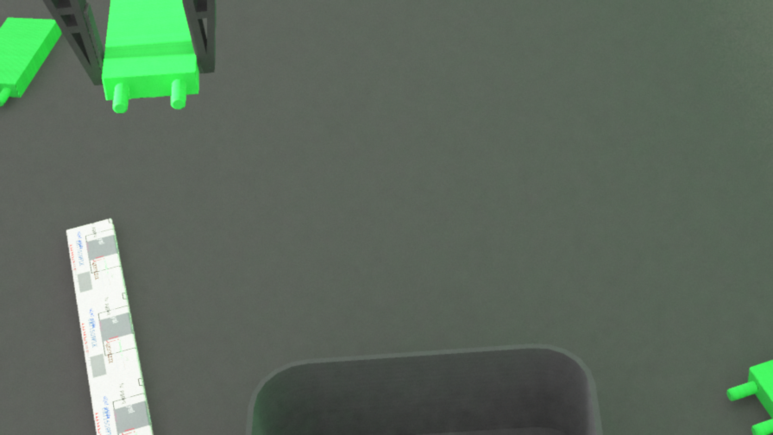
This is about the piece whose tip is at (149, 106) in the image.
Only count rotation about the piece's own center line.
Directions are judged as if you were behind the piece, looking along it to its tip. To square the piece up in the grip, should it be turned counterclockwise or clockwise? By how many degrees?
Clockwise, 5°

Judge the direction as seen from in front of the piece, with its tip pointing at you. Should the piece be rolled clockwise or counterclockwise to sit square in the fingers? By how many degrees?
Counterclockwise, 5°

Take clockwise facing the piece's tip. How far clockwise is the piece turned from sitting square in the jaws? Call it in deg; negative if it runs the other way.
5
